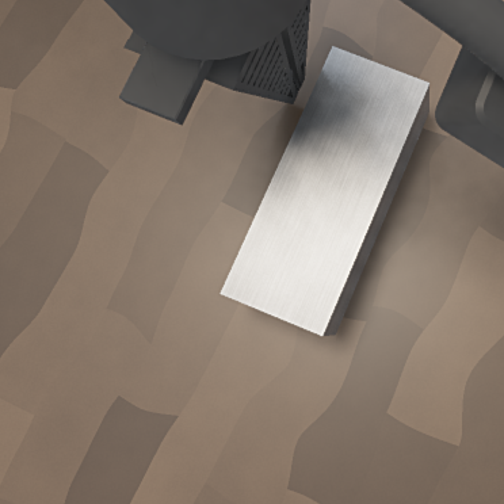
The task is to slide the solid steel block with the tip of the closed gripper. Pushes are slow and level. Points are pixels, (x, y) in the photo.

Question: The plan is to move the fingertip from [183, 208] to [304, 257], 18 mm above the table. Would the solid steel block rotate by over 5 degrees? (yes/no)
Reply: yes
